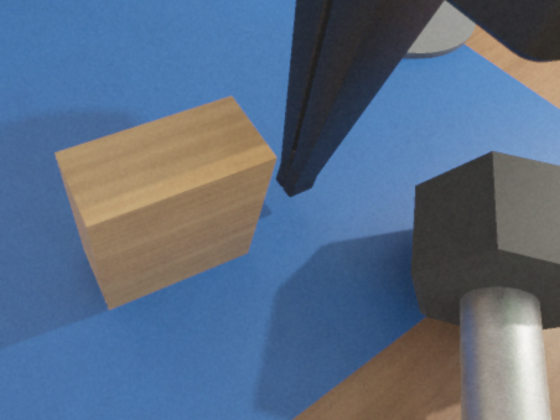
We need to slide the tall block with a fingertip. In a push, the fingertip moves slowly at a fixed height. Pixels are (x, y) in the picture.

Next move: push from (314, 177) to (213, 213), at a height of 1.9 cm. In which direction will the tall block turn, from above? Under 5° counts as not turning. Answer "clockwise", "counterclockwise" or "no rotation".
no rotation
